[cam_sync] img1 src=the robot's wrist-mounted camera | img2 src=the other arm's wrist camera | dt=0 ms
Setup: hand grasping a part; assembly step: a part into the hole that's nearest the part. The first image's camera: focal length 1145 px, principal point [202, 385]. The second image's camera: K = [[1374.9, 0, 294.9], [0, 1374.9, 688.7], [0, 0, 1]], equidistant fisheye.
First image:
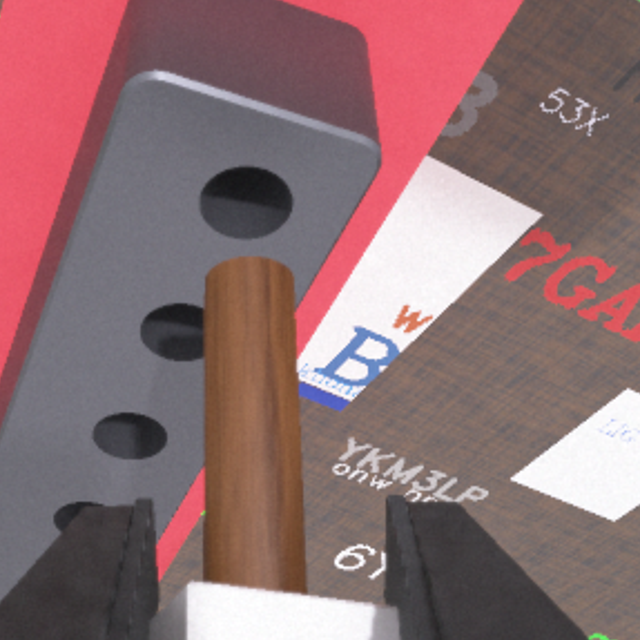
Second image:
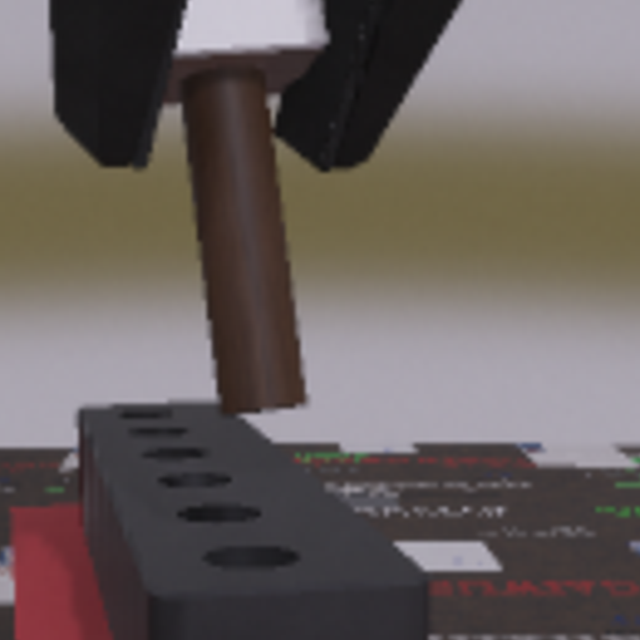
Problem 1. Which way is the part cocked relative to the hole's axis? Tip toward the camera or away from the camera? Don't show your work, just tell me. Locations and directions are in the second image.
Toward

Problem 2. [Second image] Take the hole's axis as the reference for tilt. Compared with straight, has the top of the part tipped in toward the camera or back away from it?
It has tipped 10.0 degrees back away from the camera.

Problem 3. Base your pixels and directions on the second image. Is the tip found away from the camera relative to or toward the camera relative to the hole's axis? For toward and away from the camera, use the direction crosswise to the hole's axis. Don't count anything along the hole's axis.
Toward

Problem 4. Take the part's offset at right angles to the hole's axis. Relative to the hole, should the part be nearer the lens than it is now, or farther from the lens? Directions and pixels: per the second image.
Farther

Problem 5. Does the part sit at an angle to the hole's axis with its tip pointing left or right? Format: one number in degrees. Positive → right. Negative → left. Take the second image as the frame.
6.9

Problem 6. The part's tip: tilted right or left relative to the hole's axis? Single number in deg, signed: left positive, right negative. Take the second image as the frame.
-6.9

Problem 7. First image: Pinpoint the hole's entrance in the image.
[246, 203]

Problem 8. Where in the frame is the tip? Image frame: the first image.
[249, 282]

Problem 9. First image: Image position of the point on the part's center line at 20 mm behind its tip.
[252, 445]

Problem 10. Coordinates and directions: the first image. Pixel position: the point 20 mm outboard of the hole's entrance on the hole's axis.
[246, 319]

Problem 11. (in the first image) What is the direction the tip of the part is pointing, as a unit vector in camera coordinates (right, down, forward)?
[0.00, -0.87, 0.49]

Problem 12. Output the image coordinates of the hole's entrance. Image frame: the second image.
[250, 556]

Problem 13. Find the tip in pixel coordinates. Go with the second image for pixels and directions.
[263, 410]

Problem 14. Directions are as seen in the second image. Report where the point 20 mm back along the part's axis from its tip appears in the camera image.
[241, 236]

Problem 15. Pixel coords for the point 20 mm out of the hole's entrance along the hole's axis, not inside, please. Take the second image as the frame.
[249, 388]

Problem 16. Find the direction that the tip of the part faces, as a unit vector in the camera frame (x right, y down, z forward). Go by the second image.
[0.12, 0.98, 0.17]

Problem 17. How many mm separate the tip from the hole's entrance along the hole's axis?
17.9 mm

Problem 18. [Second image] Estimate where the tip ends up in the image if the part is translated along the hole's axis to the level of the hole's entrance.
[264, 563]

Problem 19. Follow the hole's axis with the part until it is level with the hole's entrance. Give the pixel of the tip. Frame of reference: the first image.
[249, 179]

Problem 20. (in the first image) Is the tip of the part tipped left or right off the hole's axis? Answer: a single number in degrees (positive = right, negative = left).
-0.6

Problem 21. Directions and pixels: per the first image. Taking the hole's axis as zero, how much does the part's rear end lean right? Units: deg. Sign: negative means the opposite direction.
0.6

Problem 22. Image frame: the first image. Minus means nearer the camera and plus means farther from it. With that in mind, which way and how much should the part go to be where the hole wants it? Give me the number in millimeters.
+3.7 mm
